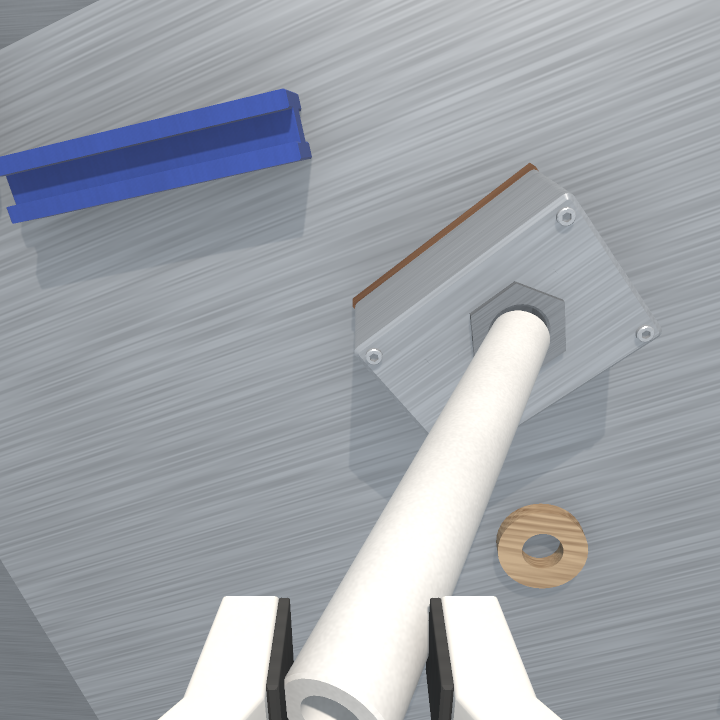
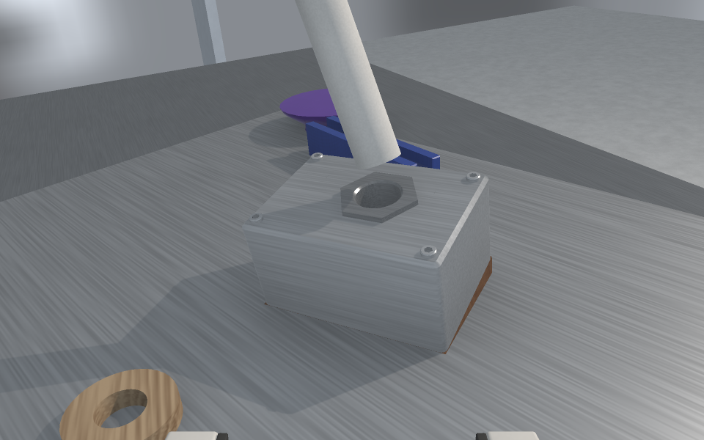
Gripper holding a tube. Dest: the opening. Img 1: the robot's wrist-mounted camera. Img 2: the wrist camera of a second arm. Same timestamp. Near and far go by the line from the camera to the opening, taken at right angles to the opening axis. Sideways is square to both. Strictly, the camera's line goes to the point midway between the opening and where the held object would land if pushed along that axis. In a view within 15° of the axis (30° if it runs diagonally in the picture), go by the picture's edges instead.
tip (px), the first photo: (519, 337)
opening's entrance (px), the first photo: (519, 333)
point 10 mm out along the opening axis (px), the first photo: (526, 346)
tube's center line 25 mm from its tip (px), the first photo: (501, 375)
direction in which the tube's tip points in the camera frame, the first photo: [0.40, -0.45, 0.80]
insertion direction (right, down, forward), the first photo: [0.00, -0.43, 0.90]
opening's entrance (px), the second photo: (377, 193)
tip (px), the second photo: (379, 161)
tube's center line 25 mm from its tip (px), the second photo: (357, 101)
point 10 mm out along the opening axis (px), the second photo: (374, 172)
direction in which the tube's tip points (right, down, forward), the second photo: [0.35, 0.91, 0.23]
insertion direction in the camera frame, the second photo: [0.15, 0.80, 0.57]
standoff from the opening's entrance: 12.4 mm
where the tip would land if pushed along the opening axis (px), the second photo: (383, 187)
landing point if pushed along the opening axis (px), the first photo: (511, 322)
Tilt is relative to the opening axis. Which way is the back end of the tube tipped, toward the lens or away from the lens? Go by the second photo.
Away from the lens
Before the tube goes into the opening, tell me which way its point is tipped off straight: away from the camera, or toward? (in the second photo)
Toward
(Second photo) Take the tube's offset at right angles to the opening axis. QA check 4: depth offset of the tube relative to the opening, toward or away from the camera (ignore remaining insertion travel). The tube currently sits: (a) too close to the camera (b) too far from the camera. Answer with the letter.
b
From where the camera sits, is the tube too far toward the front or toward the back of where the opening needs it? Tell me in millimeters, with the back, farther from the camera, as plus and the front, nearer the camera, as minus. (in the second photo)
+4.2 mm
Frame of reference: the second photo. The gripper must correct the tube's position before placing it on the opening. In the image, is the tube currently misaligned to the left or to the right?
To the right
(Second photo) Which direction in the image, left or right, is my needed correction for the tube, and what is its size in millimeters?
Left, 2.5 mm
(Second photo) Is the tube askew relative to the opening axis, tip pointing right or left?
right
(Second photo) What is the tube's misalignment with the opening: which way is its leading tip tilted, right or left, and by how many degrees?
Right, 11 degrees
